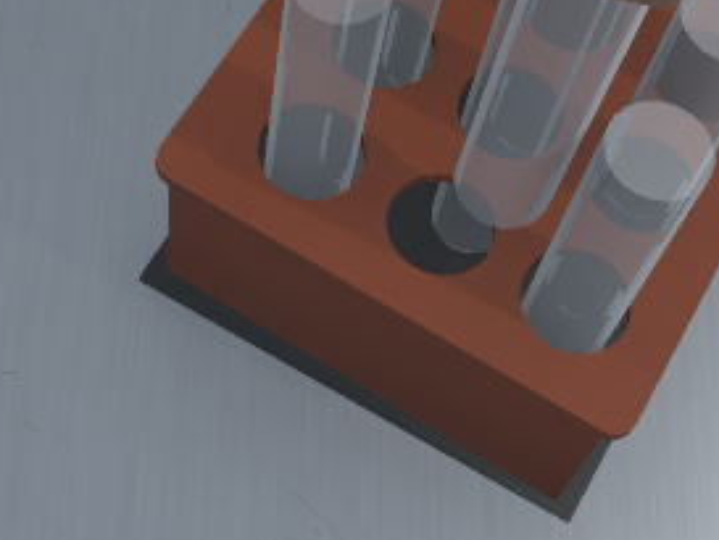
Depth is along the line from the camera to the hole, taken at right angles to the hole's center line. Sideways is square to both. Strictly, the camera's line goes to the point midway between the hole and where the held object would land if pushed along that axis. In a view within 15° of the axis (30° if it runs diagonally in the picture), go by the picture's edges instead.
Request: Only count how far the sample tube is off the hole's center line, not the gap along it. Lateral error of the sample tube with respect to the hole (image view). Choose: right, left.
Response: Right
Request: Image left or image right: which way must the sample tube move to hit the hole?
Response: Image left
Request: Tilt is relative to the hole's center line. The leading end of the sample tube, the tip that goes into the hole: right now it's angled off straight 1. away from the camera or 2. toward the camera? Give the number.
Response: 1
